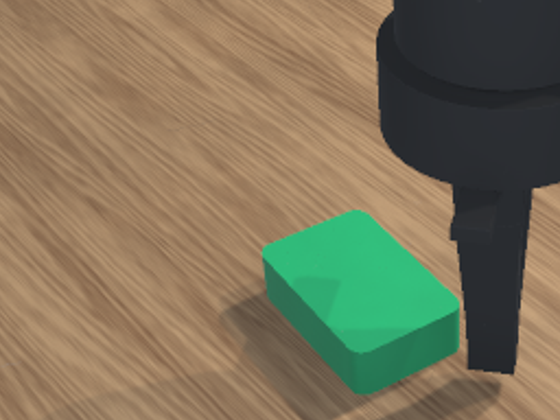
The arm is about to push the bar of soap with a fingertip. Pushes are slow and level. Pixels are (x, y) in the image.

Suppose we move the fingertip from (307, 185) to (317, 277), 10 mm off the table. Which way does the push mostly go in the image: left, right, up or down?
down

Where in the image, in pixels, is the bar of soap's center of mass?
(360, 298)

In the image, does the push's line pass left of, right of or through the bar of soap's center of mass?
Left of it

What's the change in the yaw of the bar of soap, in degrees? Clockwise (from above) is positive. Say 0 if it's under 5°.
-11
